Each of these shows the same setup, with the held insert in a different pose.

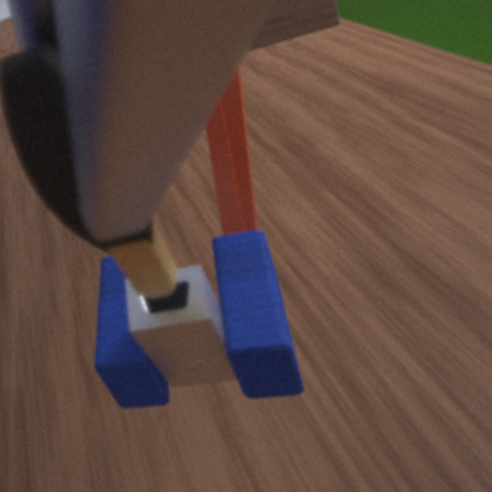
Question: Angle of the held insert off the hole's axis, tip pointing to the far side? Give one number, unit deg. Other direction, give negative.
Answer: 0
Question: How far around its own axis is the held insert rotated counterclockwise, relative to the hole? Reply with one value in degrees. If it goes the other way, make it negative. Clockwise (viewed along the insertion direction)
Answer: 0
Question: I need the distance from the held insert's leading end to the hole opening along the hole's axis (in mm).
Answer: 2.3 mm

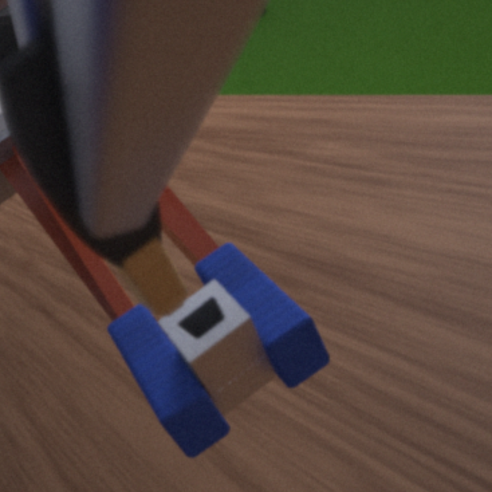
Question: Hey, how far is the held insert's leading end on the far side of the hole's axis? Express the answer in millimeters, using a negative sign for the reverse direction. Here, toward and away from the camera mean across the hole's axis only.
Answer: -3.1
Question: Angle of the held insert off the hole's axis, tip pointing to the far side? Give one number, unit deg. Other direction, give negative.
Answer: -3
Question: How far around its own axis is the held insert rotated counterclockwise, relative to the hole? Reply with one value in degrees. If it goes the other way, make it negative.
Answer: 0
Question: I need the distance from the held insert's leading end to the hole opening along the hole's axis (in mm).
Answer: 12.9 mm

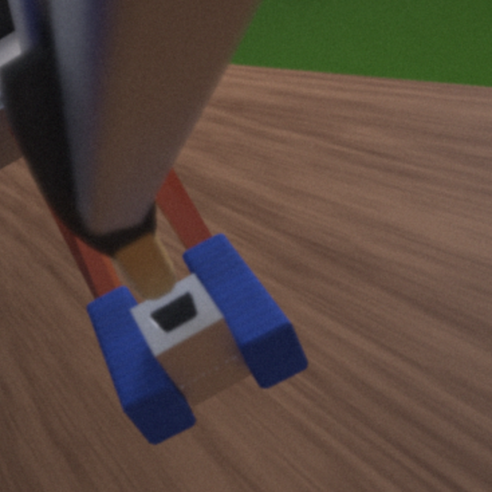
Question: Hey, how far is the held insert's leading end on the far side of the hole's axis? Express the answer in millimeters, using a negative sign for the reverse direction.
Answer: 0.0
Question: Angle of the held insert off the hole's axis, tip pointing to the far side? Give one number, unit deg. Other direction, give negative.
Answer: 0
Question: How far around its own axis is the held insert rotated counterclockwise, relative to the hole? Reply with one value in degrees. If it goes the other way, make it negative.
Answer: 0
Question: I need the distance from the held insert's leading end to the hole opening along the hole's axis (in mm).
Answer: 7.8 mm

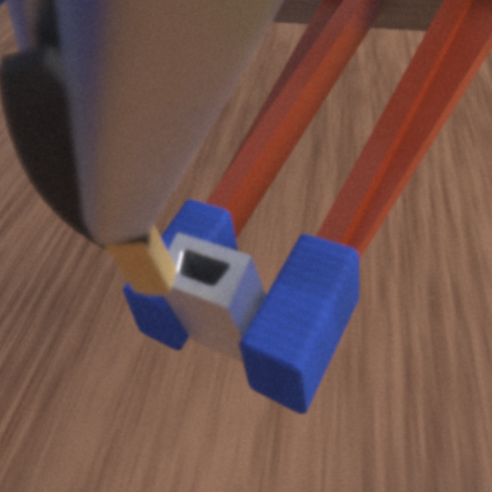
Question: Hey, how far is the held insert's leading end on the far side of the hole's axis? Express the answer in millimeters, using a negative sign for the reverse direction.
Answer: -0.6
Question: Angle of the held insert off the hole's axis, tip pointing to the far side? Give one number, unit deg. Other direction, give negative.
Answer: 0
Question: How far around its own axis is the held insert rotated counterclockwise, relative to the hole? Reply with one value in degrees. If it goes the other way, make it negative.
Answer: 24
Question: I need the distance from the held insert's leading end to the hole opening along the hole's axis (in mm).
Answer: 1.2 mm

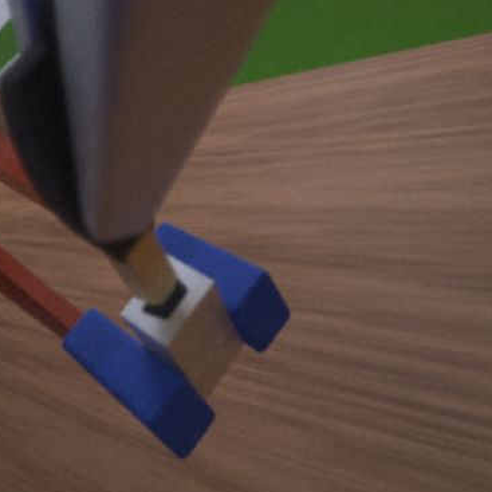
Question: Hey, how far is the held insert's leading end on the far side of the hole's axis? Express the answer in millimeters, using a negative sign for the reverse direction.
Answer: 0.0
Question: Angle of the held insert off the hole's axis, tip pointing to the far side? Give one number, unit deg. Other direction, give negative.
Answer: 0
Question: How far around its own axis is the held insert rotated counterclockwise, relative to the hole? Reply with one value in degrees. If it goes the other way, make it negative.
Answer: 0
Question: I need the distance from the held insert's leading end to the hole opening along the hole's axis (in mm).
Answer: 1.5 mm

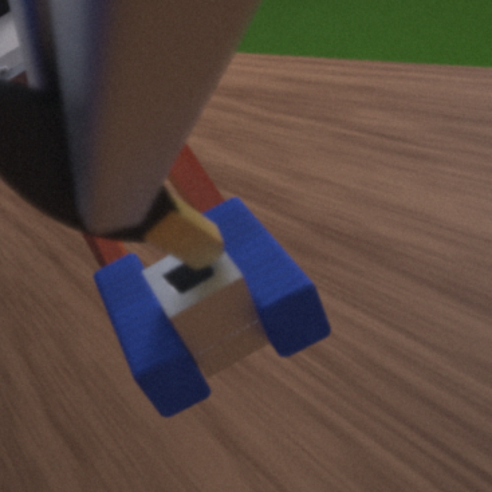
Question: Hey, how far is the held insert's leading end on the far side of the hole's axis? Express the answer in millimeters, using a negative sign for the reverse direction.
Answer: 0.7
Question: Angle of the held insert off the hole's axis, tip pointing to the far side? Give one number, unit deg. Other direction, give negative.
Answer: 3
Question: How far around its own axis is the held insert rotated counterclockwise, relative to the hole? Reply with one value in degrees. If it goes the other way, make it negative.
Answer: 0
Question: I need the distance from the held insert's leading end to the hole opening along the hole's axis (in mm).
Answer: 1.1 mm

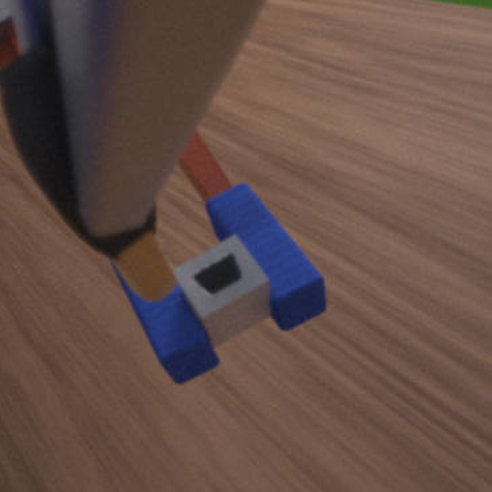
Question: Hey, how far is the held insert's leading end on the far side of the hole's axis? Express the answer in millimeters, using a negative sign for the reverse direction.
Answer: -1.9
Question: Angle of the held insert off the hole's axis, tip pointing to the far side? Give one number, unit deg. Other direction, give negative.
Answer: -13
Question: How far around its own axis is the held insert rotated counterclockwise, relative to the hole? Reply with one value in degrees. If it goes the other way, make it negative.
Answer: 9
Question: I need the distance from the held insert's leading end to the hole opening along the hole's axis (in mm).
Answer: 8.0 mm

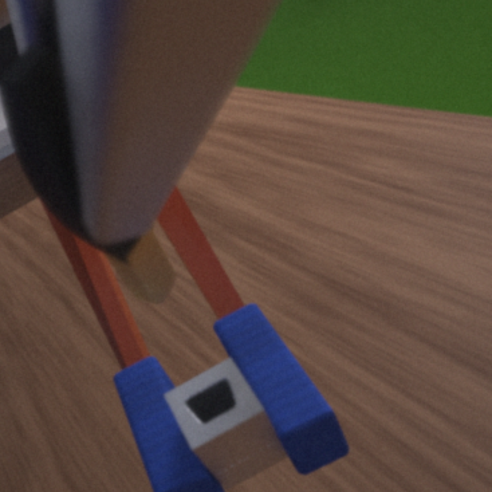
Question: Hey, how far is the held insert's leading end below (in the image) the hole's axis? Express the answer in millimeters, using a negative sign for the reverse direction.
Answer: -10.8
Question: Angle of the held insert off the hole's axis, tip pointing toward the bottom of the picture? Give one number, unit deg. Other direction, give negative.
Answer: -1
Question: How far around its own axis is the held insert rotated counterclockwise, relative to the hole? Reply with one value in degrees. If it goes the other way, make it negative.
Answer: 30
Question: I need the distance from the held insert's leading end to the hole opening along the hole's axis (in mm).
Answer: 15.2 mm
